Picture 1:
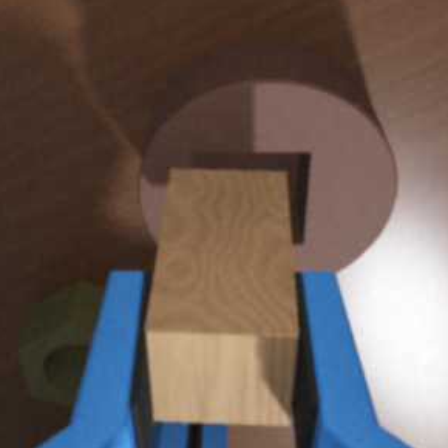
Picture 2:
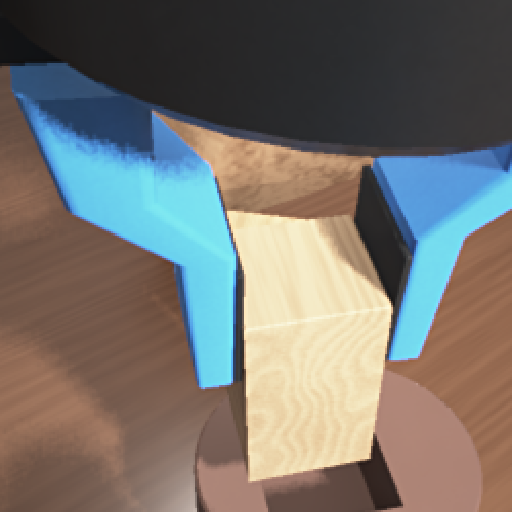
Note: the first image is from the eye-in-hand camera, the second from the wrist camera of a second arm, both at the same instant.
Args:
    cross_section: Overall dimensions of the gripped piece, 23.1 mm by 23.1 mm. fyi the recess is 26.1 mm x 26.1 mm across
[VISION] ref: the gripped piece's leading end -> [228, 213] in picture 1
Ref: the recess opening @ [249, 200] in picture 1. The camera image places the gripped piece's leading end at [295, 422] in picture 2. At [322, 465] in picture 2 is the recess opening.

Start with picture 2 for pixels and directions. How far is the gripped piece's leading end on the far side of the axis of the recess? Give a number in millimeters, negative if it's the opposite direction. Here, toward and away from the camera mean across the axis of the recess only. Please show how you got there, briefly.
Picture 2: tip at [295, 422], recess at [322, 465]
Picture 1: tip at [228, 213], recess at [249, 200]
Let g be the gap along the axis, d the offset away from picture 2's camera, and s the offset to the right in picture 2
s ≈ -6.1 mm
In picture 2 it looks 7.6 mm out along the axis: 0.62 g + 0.78 d + 0.02 s = 7.6
In picture 1 it looks 2.3 mm out along the axis: 0.6 g - 0.73 d + 0.32 s = 2.3
Solving: g = 9.7 mm, d = 2.2 mm
Answer: 2.2
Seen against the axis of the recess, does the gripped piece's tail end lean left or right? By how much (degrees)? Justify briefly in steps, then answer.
Tip at [295, 422]
30 mm back along its center line: [299, 314]
If it were straight, that would be at [304, 307]
The difference has a component of 3.8 px left
At about 5.9 px/mm, that's 3.8 / 5.9 = 0.6 mm
Its tail end leans asin(0.6 / 30) = 1° that way, so its tip points right
Answer: left, 1 deg
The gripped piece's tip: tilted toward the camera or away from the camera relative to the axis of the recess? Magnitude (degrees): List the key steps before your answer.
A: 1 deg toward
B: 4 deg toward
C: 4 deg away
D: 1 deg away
If it were straight, the gripped piece would be seen about 41° from end-on
It's seen about 37° from end-on
Its tail end leans 41 - 37 = 4° toward the camera, so its tip points away from the camera
Answer: C
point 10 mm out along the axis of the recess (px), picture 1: [252, 228]
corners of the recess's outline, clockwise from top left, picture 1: [191, 151], [311, 151], [303, 245], [193, 245]
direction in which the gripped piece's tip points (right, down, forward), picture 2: [-0.05, 0.66, 0.75]
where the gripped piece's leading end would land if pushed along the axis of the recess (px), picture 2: [293, 454]
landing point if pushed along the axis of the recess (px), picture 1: [227, 186]
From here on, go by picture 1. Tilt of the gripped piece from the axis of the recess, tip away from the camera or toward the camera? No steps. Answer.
toward
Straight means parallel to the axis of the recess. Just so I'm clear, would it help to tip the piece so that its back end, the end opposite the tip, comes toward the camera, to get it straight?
Yes
